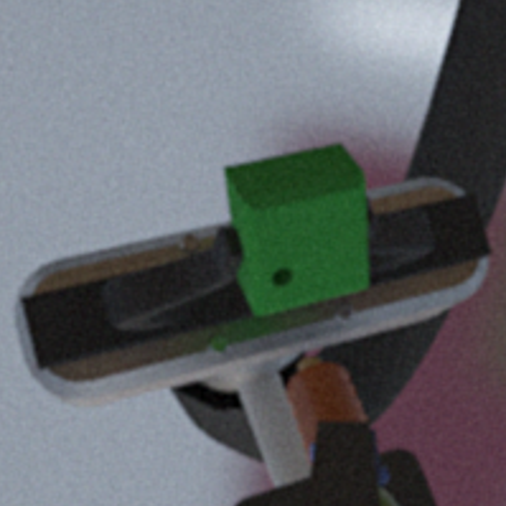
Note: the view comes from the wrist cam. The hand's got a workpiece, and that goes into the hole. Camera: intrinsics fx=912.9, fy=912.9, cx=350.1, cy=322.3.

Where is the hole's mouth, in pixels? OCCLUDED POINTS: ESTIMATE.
[282, 277]
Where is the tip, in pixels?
[309, 364]
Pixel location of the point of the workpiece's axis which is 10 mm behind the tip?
[323, 401]
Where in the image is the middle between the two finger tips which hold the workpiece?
[344, 469]
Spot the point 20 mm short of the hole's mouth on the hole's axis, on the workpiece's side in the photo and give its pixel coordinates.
[314, 335]
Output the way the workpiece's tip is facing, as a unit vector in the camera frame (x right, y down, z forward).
[-0.28, -0.62, 0.74]
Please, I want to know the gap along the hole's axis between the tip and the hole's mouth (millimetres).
25 mm
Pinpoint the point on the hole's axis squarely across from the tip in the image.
[322, 350]
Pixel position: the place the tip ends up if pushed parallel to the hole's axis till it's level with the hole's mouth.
[270, 289]
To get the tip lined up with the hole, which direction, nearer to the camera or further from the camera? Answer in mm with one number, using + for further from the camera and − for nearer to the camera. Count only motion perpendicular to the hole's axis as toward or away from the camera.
-1
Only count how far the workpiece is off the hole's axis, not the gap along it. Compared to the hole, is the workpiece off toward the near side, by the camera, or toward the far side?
Toward the far side, 1 mm.
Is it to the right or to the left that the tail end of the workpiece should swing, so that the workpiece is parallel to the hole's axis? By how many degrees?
Right, 4.9 degrees
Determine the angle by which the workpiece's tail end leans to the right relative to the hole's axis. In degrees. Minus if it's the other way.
-4.9
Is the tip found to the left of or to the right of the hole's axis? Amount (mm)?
Left, 3 mm
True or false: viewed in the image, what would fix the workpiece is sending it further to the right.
True
